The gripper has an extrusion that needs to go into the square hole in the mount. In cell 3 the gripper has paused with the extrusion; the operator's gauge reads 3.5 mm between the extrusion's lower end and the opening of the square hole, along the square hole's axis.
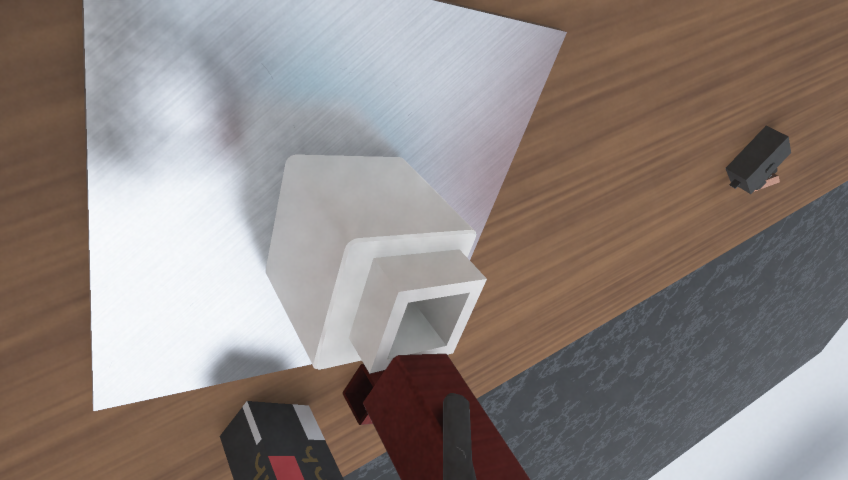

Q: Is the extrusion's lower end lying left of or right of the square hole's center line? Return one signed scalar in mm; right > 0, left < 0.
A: -13.5

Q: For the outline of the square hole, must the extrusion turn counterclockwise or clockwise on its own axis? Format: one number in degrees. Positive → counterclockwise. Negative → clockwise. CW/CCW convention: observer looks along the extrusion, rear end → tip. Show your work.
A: Across its tip, its midline runs from (389, 402) to (423, 354)
Matched to the square hole, that would run from (395, 401) to (416, 355)
So it's rolled about 13° clockwise
So: 13

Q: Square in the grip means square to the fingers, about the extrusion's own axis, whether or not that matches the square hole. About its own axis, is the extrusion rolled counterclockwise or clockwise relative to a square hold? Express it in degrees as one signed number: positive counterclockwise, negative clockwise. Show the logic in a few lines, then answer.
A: Across its tip, its midline runs from (389, 402) to (423, 354)
Square in the fingers, that would run from (395, 401) to (416, 355)
So it's rolled about 13° clockwise
So: -13

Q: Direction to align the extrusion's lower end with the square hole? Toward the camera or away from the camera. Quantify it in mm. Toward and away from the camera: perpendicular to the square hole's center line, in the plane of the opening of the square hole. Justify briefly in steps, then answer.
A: Tip at (405, 378), square hole at (428, 325)
Gap along the axis ≈ 3.5 mm
Pushed straight in, it lands at (400, 369)
Its miss has a component of 18.7 px away from the camera
Scale that way ≈ 1.89 px/mm
Offset = 18.7 / 1.89 = 9.9 mm
So: 9.9 mm toward

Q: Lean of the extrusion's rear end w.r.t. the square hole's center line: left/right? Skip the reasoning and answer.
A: Left
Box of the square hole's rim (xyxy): [386, 292, 470, 359]
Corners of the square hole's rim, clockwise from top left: (408, 302), (470, 292), (446, 345), (386, 359)
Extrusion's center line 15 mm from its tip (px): (431, 423)
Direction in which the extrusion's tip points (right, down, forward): [-0.47, -0.62, 0.63]
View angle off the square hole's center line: 58°
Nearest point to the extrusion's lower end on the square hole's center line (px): (435, 334)
